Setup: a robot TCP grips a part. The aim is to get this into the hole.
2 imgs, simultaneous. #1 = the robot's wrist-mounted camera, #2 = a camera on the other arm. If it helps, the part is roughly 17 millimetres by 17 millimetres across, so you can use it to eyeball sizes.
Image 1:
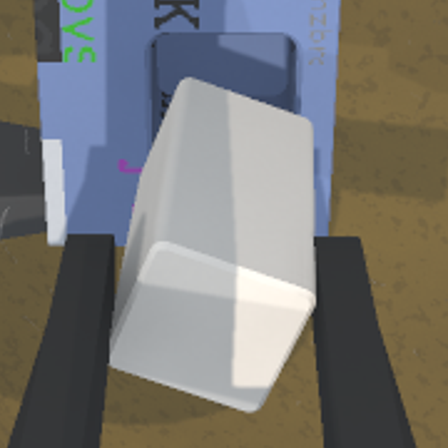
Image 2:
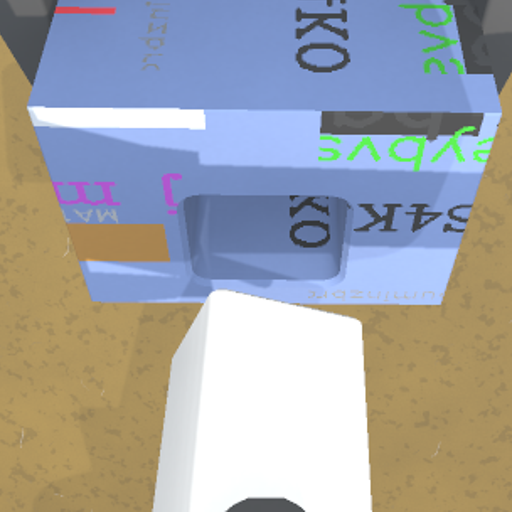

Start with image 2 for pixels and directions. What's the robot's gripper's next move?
Swing the part's tail end 3.3° away from the camera, pivoting on its tip. Turn it 20.2° counterclockwise, as seen from its tail end. Then guide it straight in.
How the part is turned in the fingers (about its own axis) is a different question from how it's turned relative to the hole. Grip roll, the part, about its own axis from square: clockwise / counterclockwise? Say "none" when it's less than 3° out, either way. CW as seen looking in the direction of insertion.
Clockwise
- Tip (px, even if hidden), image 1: [225, 151]
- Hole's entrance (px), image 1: [223, 101]
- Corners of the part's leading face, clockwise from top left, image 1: [185, 77], [310, 121], [262, 221], [142, 180]
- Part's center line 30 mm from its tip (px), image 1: [208, 318]
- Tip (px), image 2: [264, 339]
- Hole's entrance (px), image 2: [265, 244]
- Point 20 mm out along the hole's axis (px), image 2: [261, 409]
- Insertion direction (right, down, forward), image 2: [0.00, -0.74, 0.67]
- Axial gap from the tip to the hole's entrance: 12.1 mm
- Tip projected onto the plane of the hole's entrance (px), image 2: [266, 245]
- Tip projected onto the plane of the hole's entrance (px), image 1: [224, 101]
